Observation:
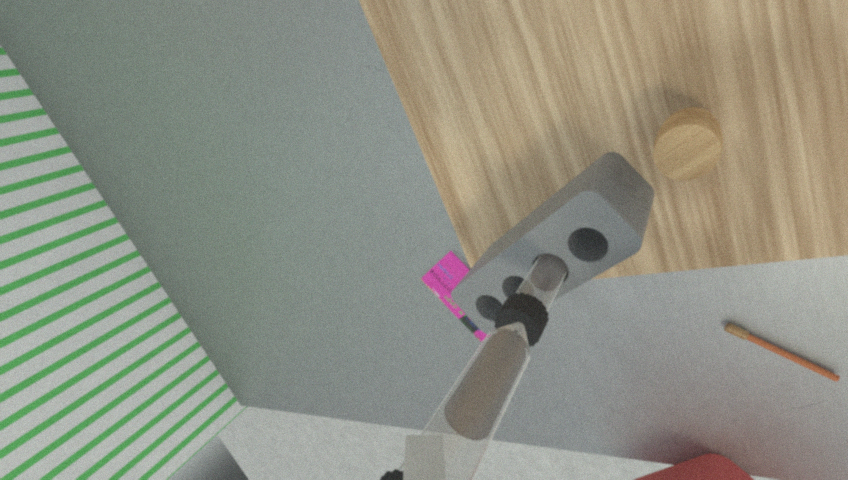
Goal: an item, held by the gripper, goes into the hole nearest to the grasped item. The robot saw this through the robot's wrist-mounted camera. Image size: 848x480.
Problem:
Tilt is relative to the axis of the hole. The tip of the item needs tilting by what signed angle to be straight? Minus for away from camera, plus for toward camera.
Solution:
+7°

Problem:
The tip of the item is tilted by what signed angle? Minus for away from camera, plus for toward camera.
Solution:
-7°

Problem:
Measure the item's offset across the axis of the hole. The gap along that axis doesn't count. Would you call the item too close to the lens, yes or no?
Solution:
No

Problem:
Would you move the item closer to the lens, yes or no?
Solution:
Yes

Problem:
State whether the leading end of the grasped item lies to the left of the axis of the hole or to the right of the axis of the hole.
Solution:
left

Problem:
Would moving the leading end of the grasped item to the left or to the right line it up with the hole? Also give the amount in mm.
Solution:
right, 11 mm

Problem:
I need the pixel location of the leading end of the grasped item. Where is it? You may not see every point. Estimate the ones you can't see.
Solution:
(519, 327)

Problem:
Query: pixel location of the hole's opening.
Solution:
(587, 245)

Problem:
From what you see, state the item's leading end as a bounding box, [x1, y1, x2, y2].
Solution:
[514, 322, 524, 331]

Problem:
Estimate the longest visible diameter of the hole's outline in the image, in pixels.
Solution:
41 px

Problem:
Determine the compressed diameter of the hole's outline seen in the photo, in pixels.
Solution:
34 px

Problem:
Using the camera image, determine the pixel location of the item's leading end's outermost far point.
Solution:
(517, 330)

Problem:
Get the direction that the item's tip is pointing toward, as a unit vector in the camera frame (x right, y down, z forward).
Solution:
[0.48, -0.35, 0.80]

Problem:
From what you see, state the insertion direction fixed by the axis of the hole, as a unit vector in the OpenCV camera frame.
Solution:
[0.51, -0.44, 0.74]

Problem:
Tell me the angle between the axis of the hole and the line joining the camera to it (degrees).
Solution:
30°

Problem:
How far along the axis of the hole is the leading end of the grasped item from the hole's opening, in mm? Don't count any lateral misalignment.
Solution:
78 mm

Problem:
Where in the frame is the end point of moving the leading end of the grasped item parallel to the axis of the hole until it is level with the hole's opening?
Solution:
(564, 246)

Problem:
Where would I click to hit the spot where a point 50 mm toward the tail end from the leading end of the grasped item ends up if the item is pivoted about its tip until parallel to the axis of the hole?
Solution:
(472, 411)
